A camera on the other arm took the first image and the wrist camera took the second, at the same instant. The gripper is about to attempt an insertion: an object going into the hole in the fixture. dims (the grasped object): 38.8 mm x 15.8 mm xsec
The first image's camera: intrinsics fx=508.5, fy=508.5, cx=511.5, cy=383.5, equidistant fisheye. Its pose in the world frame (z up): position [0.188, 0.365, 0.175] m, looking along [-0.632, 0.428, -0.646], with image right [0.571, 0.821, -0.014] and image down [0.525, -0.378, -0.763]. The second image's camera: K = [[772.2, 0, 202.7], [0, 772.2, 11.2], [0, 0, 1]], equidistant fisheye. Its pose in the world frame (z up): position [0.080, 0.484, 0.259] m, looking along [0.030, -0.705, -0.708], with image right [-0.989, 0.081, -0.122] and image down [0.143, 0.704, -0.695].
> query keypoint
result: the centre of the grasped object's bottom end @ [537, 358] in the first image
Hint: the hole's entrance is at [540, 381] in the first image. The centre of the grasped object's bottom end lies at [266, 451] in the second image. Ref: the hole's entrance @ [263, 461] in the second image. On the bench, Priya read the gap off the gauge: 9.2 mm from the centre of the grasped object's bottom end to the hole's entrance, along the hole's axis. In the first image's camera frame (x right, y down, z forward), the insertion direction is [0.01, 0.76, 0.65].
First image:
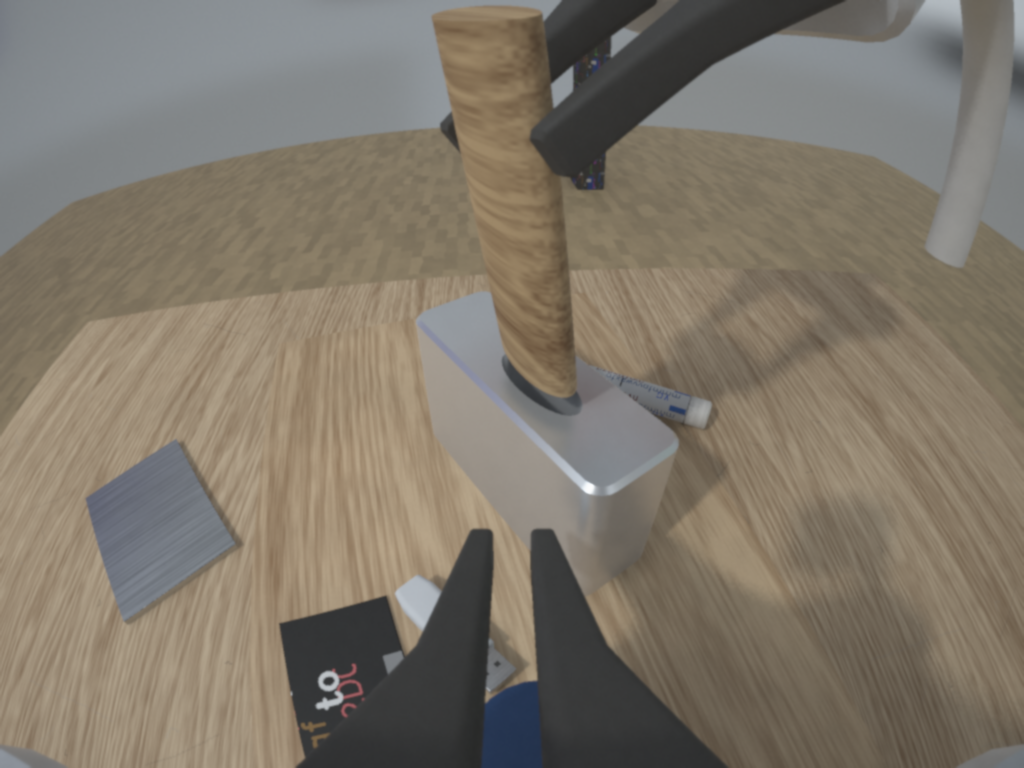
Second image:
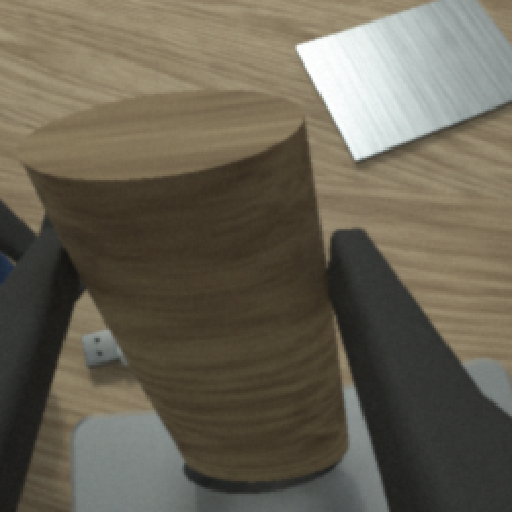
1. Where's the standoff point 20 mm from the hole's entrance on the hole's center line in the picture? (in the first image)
[541, 332]

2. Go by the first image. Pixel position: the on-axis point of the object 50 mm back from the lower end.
[517, 227]

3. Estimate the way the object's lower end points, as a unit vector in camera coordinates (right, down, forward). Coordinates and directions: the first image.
[0.14, 0.64, 0.75]

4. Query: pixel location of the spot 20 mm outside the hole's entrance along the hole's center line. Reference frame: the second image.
[258, 444]

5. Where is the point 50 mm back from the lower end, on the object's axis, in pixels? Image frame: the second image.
[229, 349]

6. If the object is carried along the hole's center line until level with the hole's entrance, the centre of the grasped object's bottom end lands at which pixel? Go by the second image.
[267, 458]

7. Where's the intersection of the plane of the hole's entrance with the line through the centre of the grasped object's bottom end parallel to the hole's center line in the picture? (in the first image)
[536, 380]

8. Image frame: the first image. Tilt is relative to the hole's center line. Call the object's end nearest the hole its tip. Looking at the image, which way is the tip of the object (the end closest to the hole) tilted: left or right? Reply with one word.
right

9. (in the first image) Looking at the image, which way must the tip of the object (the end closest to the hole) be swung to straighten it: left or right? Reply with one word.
left

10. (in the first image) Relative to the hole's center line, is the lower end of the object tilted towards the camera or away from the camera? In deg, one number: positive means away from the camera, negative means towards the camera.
10

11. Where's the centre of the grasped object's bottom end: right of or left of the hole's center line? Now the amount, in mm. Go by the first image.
Left, 1 mm

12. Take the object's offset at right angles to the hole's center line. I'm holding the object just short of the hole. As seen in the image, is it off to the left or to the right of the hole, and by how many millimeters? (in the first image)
To the left, 1 mm

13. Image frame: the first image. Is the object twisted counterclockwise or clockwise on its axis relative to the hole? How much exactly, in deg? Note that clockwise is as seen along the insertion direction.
Clockwise, 5°

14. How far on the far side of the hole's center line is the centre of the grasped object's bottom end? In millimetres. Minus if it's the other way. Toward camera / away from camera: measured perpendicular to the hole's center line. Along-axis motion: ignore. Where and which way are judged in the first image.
0
